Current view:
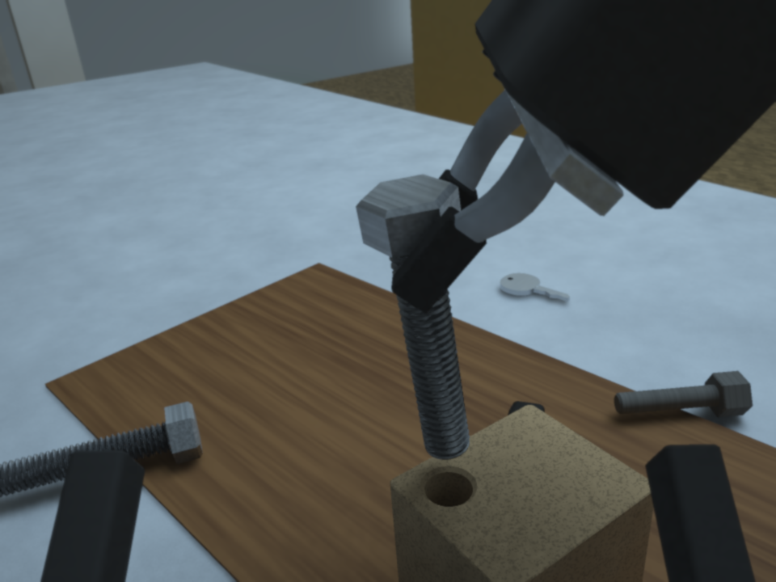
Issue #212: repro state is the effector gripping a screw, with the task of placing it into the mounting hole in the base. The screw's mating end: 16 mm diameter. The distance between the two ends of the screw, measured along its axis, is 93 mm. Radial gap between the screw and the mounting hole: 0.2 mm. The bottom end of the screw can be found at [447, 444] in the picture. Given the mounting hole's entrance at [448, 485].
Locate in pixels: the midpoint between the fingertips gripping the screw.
[410, 269]

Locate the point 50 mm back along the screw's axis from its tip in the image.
[427, 322]

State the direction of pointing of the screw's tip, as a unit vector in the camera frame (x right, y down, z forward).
[0.17, 0.86, 0.48]

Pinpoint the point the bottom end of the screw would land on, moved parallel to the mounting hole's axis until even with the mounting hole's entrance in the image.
[448, 469]

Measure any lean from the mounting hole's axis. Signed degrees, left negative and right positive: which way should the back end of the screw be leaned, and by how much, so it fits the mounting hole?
+5°

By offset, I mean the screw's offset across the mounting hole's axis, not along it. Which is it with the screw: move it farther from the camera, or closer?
Move it closer to the camera, 7.9 mm.

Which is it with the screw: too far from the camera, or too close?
Too far from the camera, 7.9 mm.

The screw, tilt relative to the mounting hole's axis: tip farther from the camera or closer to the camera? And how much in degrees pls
Farther, 2°
